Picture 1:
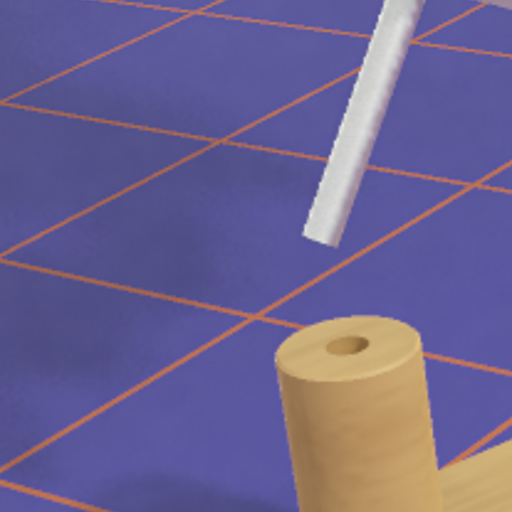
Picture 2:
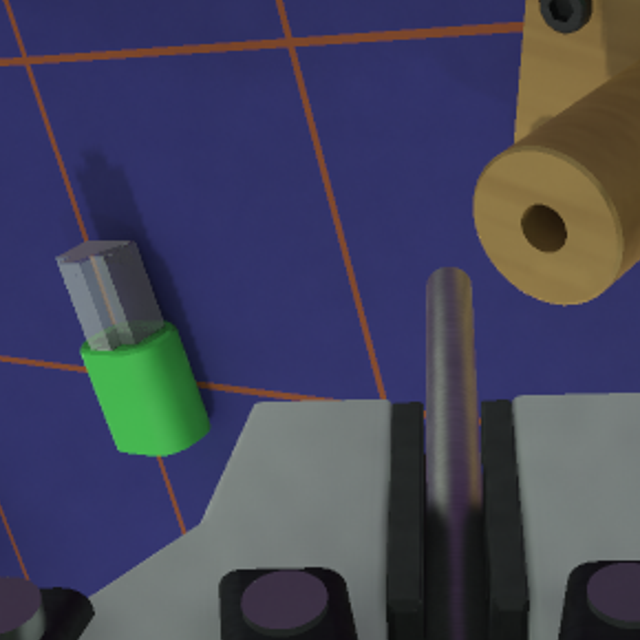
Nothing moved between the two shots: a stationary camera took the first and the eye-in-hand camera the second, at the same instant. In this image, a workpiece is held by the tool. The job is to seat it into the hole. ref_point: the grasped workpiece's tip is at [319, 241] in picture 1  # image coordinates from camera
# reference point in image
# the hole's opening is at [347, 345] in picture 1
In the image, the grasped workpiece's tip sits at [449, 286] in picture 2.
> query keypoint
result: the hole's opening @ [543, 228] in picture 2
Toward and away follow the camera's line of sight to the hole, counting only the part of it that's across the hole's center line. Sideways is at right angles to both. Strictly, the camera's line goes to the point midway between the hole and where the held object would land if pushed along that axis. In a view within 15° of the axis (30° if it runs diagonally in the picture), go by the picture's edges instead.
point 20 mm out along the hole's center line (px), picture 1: [323, 179]
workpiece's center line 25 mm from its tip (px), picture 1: [397, 23]
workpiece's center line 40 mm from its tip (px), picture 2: [457, 591]
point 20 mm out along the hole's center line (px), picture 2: [424, 321]
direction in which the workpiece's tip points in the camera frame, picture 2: [0.00, -0.51, 0.86]
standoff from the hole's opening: 0.0134 m
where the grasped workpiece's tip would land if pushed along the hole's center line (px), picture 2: [526, 226]
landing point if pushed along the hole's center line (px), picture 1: [336, 352]
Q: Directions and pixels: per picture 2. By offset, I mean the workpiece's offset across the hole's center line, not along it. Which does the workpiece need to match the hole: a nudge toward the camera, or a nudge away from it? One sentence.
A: It needs a nudge toward the camera.
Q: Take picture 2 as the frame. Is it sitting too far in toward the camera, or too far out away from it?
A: Too far out away from it
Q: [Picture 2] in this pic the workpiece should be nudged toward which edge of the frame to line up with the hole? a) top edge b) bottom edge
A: b
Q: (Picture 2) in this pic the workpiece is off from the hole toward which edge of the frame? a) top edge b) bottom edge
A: a
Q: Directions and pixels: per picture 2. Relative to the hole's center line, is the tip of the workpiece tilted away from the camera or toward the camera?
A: away
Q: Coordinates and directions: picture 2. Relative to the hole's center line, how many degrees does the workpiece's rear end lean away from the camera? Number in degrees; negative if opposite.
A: -25
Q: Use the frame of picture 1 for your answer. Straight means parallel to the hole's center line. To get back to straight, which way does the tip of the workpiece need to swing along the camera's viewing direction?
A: Away from the camera
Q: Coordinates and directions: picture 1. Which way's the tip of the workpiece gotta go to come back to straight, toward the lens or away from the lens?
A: Away
